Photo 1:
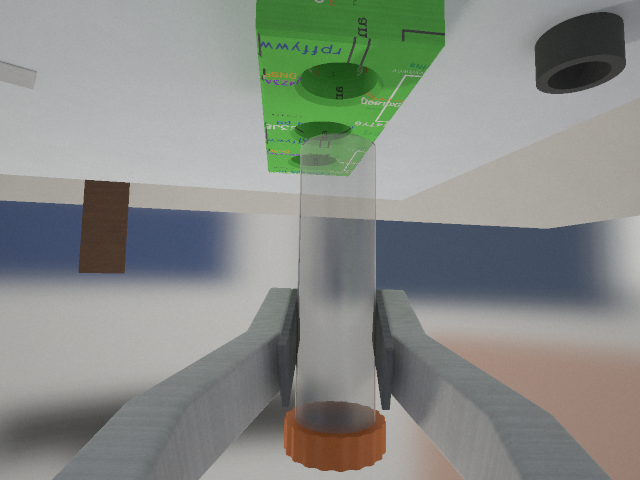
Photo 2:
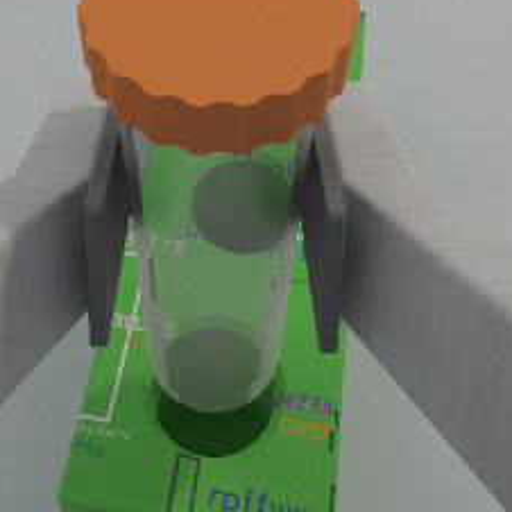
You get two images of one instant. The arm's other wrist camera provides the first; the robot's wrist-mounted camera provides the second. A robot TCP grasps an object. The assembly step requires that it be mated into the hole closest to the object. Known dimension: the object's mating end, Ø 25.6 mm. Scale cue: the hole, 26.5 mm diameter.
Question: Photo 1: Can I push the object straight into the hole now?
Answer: Yes. It's lined up and straight, so push it straight in.
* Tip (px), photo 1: [338, 145]
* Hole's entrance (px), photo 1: [338, 87]
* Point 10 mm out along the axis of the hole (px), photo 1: [338, 115]
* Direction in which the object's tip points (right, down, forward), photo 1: [0.02, -1.00, 0.09]
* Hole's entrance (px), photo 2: [213, 385]
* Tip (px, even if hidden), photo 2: [213, 343]
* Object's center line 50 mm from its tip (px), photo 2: [214, 210]
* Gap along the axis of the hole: 21 mm
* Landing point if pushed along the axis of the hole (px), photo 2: [212, 385]
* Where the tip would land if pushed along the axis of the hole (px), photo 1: [339, 87]
